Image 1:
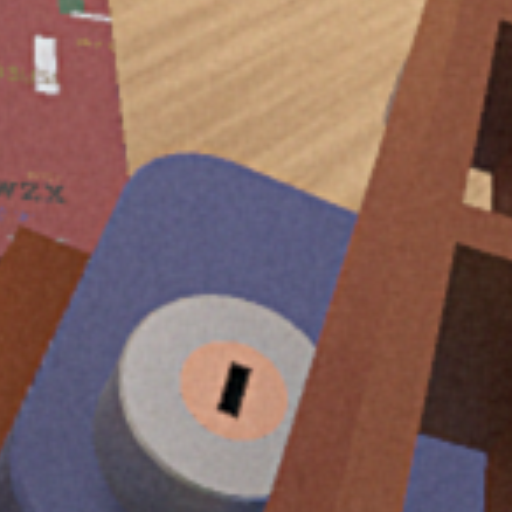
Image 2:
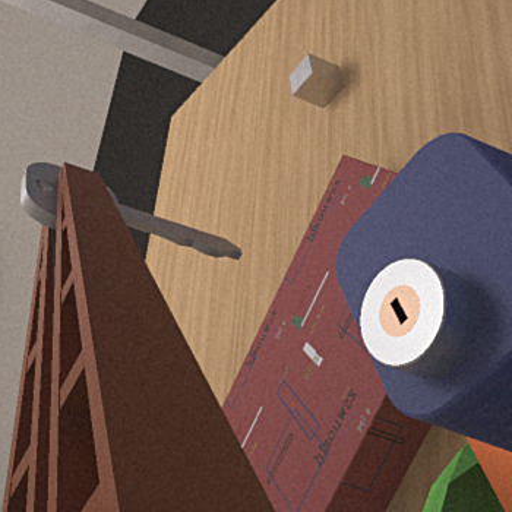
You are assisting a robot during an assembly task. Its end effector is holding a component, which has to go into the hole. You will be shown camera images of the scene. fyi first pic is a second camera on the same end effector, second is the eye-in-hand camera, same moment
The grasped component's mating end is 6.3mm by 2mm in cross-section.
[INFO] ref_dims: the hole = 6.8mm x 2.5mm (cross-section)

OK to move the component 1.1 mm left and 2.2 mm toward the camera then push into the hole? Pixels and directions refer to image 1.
No. That move goes the wrong way. Tilt the component's tail end 4.1° away from the camera, pivoting on its tip. Roll it 6.4° clockwise, as seen from its tail end. Shift the component 1.1 mm left and 2.2 mm away from the camera. Then slide it straight in.
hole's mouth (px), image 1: x=234, y=389
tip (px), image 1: x=393, y=120
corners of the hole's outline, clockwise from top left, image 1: x=230, y=360, x=252, y=369, x=237, y=419, x=215, y=410
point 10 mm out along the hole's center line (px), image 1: x=268, y=326
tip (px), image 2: x=239, y=254
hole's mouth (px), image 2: x=398, y=310
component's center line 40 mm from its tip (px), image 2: x=68, y=199
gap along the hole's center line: 42.0 mm
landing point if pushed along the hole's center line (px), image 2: x=405, y=316
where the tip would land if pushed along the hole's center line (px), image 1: x=235, y=409

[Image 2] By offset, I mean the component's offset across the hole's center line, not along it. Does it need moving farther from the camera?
Yes.

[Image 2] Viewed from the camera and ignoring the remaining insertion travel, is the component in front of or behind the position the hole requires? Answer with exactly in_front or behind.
in_front

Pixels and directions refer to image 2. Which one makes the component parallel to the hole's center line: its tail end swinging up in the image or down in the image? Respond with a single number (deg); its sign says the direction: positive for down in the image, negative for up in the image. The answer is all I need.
-2.4

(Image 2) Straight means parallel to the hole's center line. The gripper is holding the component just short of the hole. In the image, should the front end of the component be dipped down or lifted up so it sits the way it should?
down
